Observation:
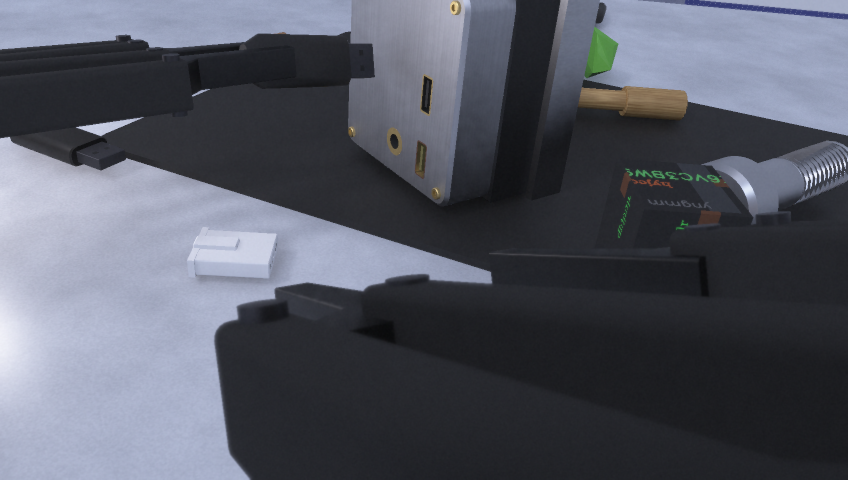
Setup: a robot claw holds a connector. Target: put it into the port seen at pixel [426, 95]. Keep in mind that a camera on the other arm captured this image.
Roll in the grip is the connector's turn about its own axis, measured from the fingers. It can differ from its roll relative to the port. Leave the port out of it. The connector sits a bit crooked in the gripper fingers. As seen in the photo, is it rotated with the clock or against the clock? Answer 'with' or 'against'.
against
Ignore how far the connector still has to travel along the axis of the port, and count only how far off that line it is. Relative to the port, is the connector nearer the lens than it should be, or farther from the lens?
Farther
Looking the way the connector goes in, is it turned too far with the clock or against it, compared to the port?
Against it
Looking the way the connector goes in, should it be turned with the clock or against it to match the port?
With it
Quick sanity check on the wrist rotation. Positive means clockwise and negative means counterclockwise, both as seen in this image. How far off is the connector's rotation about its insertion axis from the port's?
-21°
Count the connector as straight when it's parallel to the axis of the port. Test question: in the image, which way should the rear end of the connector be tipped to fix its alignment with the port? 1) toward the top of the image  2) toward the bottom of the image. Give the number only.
2
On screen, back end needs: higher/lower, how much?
Lower, 5°
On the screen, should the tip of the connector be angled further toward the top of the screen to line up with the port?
Yes
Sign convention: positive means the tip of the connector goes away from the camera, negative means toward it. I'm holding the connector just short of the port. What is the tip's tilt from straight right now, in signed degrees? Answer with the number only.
8
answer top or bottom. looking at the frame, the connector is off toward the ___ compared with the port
top
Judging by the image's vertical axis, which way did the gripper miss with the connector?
Up
